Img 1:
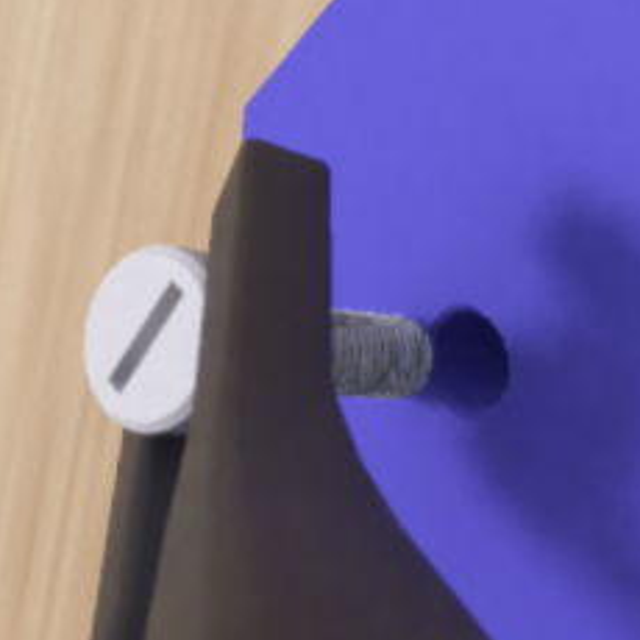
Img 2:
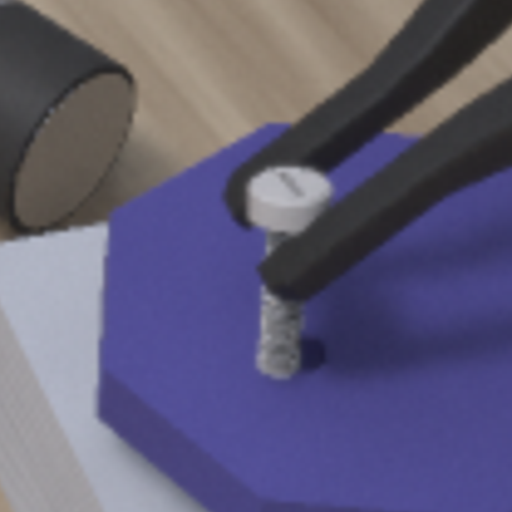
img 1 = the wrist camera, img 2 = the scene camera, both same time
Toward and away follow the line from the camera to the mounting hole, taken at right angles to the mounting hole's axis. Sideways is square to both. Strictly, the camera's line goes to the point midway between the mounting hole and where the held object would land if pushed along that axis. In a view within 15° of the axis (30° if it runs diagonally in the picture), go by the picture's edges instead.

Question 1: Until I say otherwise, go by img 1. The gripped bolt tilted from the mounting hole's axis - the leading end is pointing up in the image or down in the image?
down
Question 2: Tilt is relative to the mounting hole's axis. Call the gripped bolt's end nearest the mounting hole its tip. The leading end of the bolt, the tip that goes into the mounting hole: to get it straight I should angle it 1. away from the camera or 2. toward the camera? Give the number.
2
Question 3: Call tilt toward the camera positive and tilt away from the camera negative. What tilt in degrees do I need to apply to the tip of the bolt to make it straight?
+12°
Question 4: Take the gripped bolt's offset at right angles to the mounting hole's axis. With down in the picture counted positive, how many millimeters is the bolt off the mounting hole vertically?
-1 mm
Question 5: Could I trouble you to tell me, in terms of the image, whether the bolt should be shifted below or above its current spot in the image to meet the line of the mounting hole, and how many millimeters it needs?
Below, 1 mm
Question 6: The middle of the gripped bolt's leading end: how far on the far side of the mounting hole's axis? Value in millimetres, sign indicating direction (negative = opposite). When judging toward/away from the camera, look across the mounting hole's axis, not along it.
+4
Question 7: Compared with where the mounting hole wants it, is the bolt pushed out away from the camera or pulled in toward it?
Pushed out
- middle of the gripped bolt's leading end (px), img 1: (400, 358)
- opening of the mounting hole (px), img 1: (467, 361)
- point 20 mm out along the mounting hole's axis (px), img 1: (149, 446)
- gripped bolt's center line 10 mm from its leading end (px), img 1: (279, 348)
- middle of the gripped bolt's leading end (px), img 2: (278, 367)
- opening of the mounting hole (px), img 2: (301, 351)
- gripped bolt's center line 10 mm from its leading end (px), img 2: (284, 274)
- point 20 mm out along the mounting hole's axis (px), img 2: (333, 196)
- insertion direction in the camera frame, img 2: [-0.03, 0.63, 0.78]
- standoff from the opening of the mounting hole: 1 mm
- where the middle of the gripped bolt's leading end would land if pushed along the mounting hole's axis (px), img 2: (277, 372)
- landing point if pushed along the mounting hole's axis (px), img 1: (409, 355)
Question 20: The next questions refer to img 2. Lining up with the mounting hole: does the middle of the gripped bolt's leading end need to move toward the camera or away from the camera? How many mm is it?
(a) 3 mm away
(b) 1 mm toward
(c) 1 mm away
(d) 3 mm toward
a
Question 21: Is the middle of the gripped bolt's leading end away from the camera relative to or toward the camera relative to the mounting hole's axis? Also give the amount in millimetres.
3 mm toward
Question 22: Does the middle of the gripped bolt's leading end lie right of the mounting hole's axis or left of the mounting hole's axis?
left
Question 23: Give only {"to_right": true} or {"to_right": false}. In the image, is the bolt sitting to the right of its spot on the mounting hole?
{"to_right": false}
